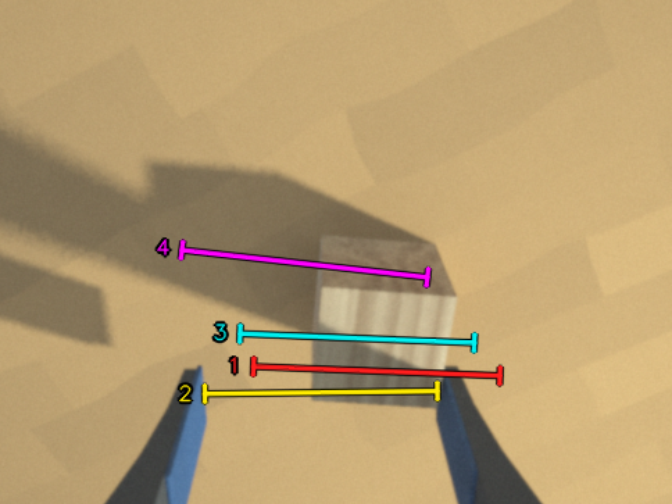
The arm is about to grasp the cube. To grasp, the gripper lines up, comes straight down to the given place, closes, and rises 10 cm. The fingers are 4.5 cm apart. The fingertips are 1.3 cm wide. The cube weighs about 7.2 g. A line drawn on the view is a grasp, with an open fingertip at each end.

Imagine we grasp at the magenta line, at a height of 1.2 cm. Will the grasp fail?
Yes.
